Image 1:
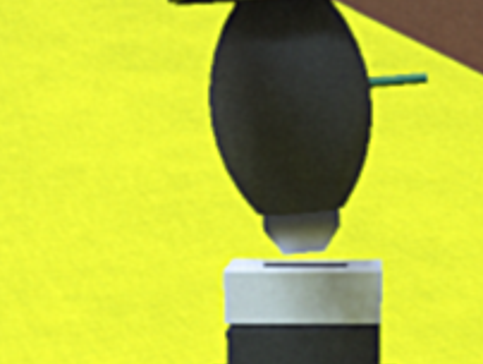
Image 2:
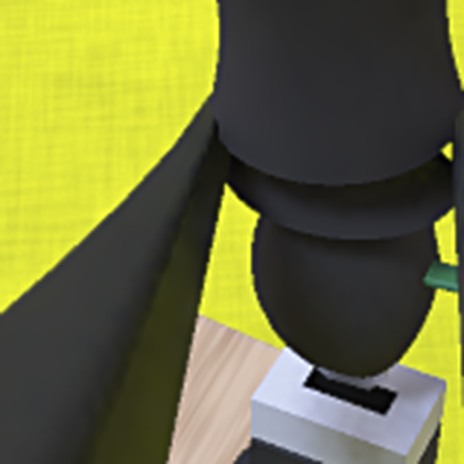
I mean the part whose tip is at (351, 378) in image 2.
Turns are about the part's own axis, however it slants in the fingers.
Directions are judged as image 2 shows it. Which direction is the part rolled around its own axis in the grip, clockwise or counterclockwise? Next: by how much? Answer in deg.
Clockwise, 21°
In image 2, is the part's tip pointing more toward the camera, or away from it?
Away
